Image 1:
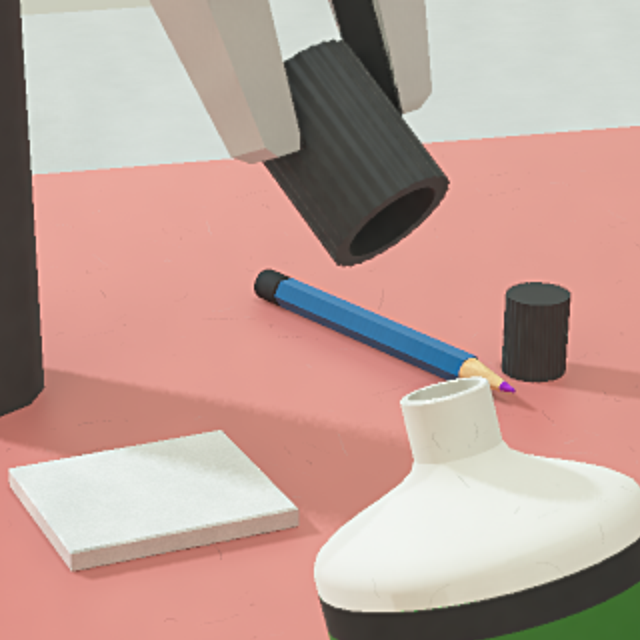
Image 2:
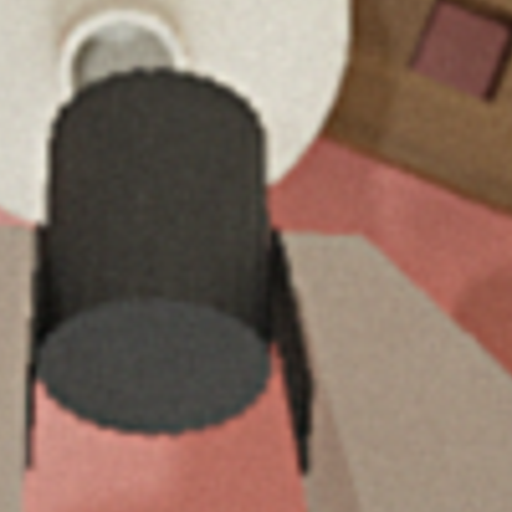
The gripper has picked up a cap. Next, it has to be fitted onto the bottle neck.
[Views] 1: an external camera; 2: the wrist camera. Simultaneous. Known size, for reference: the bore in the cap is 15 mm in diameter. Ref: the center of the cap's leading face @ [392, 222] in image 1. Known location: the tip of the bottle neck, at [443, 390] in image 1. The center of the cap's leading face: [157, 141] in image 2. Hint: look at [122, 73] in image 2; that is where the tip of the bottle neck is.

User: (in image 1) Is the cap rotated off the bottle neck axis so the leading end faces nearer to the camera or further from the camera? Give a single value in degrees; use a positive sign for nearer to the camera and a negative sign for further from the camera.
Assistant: 25

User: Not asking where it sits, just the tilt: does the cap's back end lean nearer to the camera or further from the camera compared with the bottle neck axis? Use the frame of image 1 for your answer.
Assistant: further

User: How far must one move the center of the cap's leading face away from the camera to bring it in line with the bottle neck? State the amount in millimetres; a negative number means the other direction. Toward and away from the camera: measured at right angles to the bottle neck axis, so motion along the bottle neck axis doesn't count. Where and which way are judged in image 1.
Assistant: 2.5

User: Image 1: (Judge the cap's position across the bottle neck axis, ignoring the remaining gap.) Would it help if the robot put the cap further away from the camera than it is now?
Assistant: Yes
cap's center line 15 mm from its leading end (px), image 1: [333, 143]
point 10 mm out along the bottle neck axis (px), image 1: [428, 324]
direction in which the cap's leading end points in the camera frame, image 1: [0.55, 0.81, -0.22]
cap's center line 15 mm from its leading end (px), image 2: [155, 271]
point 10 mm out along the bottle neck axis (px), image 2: [123, 99]
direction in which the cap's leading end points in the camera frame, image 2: [0.02, -0.73, 0.68]
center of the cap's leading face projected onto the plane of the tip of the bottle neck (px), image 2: [151, 69]
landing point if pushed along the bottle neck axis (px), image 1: [433, 395]

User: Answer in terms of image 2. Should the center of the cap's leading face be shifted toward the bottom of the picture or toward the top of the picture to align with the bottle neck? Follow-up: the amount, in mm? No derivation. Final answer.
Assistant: 0.5 mm down
